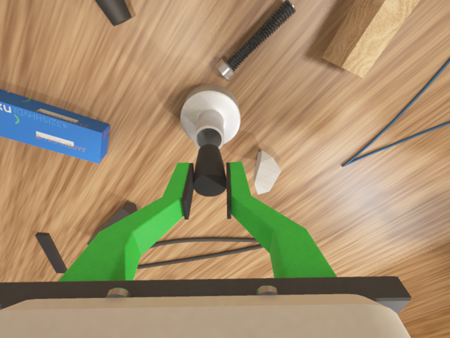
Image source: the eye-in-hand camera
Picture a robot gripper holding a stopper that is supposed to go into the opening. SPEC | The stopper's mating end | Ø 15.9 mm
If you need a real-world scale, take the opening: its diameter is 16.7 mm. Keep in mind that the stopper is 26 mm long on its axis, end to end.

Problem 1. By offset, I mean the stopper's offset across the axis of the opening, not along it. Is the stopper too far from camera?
No

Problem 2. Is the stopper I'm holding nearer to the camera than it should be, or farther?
It's nearer than it should be.

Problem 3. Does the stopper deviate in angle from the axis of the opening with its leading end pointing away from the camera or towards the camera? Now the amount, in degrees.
7° towards

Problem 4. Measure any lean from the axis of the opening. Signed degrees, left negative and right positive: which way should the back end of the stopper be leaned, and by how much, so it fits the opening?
-4°

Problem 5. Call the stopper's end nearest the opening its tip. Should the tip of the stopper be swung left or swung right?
It should be swung right.
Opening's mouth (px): (209, 139)
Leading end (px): (209, 152)
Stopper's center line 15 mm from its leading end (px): (209, 170)
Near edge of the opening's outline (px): (209, 128)
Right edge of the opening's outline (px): (221, 140)
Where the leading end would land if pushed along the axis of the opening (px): (210, 137)
